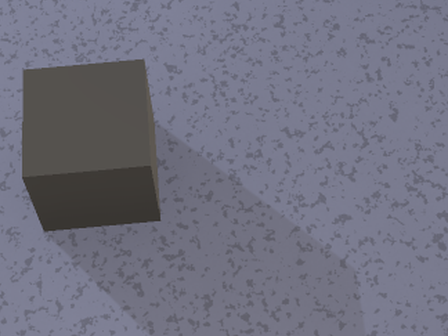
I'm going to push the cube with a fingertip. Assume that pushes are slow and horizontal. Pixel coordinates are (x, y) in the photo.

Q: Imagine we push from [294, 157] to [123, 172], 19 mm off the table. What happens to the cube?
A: It slides, and turns clockwise by about 30° (seen from above).
